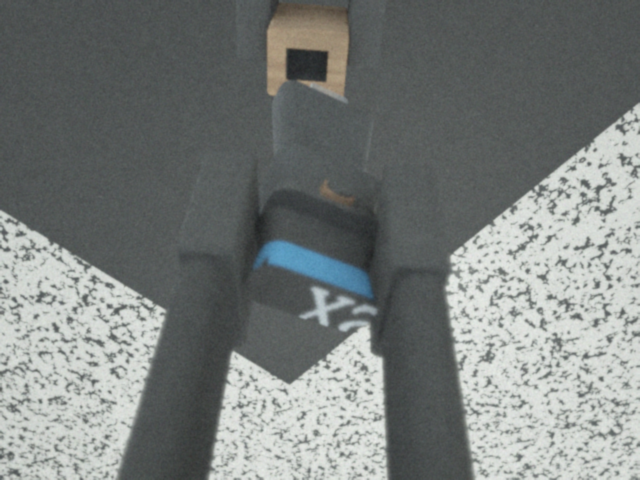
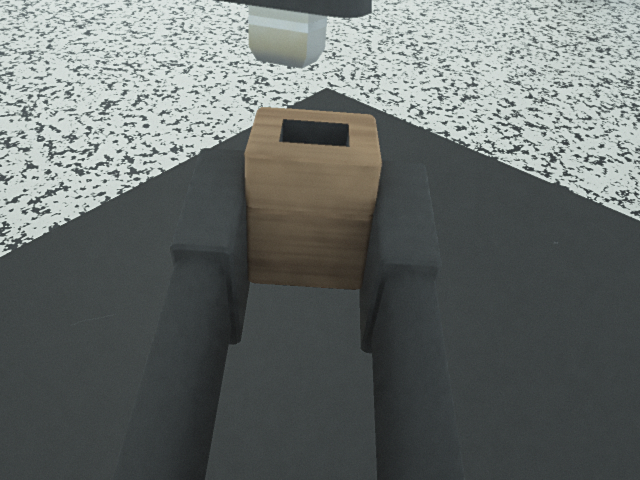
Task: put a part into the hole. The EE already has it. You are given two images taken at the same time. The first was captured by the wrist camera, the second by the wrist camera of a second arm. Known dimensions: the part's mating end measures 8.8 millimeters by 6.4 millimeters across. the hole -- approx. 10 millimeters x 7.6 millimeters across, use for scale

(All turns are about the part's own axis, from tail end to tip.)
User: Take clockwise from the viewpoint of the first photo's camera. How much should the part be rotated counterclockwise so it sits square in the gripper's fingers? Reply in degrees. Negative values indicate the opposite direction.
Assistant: 23

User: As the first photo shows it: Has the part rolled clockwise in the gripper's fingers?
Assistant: yes

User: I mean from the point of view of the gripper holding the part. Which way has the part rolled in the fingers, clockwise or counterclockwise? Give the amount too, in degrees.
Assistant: clockwise, 23°
